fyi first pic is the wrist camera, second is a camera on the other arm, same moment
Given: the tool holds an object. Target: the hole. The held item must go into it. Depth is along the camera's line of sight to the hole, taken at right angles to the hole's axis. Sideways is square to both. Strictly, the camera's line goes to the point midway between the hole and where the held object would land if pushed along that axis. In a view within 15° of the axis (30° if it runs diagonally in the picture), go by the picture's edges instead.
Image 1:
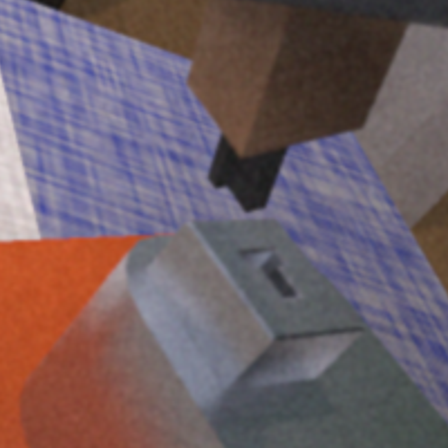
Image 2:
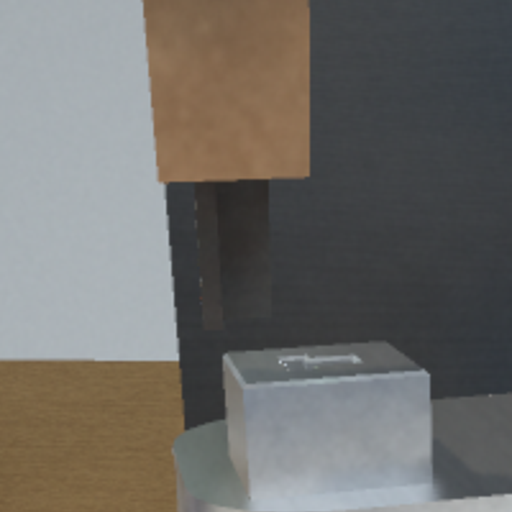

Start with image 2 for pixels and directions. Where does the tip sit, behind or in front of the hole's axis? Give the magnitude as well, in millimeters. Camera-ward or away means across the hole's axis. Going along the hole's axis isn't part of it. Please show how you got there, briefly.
Image 2: tip at x=236, y=310, hole at x=320, y=361
Image 1: tip at x=241, y=192, hole at x=275, y=273
Let g be the gap along the axis, d the offset away from image 2's camera, and s the offset to the right in image 2
s ≈ -7.8 mm
In image 2 it looks 5.0 mm out along the axis: 0.98 g + 0.18 d + 0.01 s = 5.0
In image 1 it looks -9.1 mm across the axis (right is positive): 0.52 d + 0.86 s = -9.1
Solving: g = 6.0 mm, d = -4.6 mm
Answer: In front, 4.6 mm
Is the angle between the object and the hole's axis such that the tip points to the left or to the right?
Left
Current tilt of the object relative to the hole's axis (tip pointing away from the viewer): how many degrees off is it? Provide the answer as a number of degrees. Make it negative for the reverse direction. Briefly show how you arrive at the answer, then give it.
If it were straight, the object would be seen about 82° from end-on
It's seen about 58° from end-on
Its top leans 82 - 58 = 24° toward the viewer, so its tip points away from the viewer
Answer: 24
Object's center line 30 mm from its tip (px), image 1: x=298, y=31
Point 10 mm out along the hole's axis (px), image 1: x=320, y=224
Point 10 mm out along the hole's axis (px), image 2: x=315, y=257
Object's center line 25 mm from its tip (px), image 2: x=224, y=43
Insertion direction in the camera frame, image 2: [0.04, 0.94, 0.33]
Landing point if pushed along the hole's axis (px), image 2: x=240, y=374
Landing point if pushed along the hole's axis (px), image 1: x=216, y=221
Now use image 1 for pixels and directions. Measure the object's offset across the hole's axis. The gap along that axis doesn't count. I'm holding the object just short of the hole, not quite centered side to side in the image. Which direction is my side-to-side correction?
Rightward.
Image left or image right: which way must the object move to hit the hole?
Image right
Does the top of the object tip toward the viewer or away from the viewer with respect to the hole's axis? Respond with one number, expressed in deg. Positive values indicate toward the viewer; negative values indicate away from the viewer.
21
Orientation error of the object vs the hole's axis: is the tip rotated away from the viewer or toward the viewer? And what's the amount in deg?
Away, 21°
